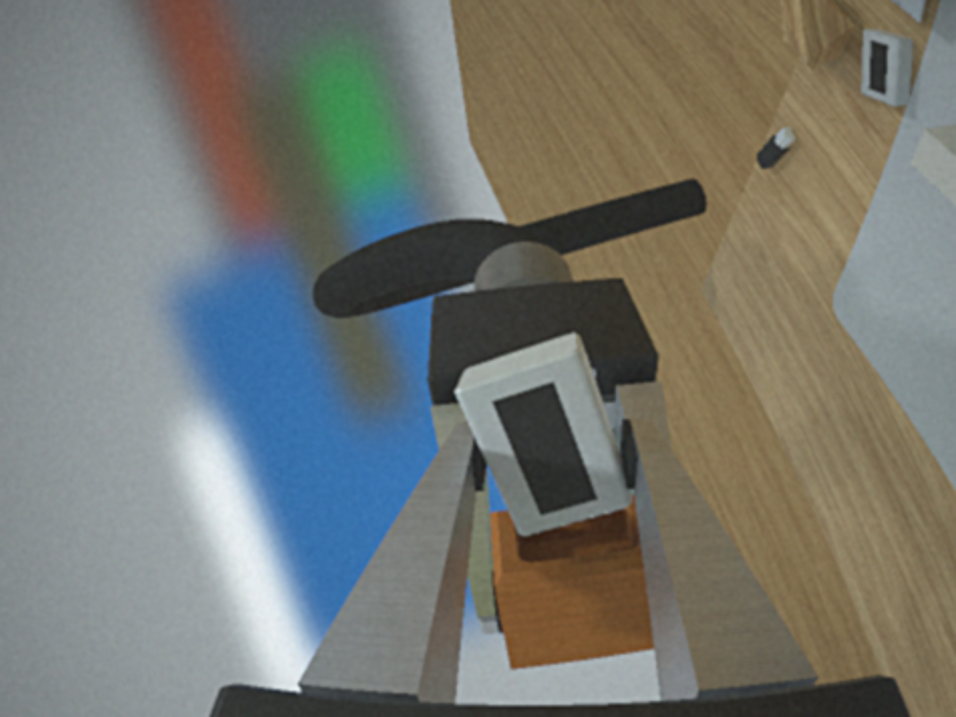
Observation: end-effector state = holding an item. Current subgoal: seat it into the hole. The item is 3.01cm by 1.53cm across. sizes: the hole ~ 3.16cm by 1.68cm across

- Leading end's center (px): [575, 507]
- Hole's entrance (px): [576, 532]
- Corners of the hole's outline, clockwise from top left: [515, 519], [627, 505], [640, 546], [520, 562]
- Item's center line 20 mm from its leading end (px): [549, 441]
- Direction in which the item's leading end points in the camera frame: [0.33, 0.86, 0.39]
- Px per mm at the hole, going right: 3.7
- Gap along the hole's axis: 9 mm
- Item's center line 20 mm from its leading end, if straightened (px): [572, 444]
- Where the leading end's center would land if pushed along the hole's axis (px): [576, 532]
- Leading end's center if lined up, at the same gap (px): [575, 507]
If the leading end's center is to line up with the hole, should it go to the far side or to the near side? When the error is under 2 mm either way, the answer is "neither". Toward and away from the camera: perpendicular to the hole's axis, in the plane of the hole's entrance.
neither
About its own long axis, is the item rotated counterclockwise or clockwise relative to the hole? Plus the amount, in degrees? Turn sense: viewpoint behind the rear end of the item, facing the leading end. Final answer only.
7° clockwise
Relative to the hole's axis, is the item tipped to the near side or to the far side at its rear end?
Far side
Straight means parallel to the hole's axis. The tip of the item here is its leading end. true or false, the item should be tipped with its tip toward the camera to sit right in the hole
false
